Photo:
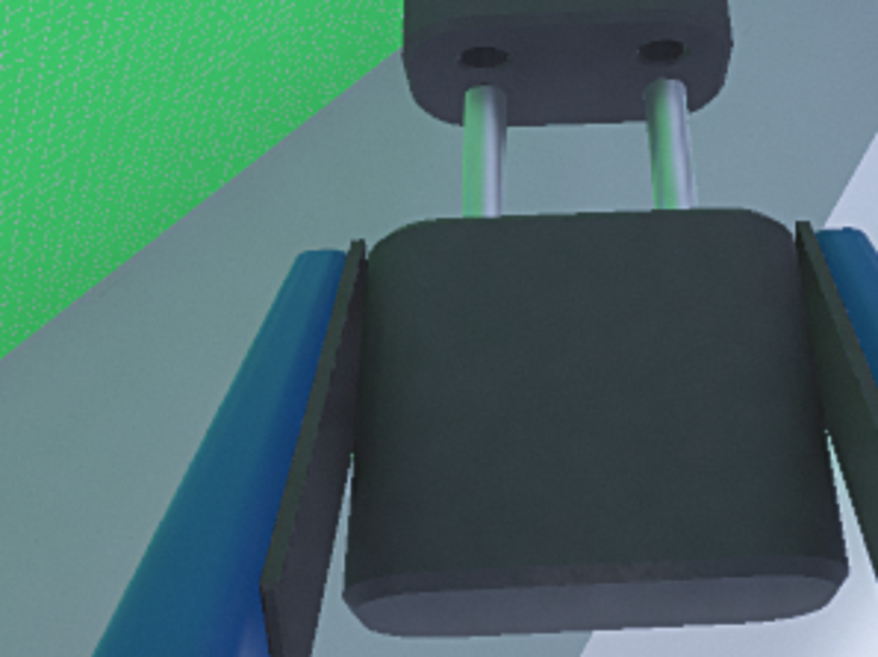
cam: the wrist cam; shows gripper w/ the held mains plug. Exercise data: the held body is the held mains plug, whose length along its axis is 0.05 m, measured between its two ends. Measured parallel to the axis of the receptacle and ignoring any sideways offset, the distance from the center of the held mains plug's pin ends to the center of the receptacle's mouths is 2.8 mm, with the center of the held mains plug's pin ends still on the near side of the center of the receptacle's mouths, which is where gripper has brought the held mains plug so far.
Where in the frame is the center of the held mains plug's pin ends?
(574, 89)

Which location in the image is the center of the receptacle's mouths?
(573, 56)

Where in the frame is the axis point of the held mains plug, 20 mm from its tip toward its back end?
(582, 264)

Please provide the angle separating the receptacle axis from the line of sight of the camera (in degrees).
62

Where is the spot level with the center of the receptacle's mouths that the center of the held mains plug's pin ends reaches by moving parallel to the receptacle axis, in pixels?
(573, 66)

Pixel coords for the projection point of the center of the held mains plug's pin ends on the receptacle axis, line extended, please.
(574, 80)

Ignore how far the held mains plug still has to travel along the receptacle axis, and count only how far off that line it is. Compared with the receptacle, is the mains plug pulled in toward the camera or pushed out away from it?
Pushed out

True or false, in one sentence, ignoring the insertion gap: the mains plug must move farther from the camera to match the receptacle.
False, it must not move farther from the camera.

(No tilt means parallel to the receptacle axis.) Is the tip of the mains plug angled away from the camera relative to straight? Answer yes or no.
yes

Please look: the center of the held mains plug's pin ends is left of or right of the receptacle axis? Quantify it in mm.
0.0 mm
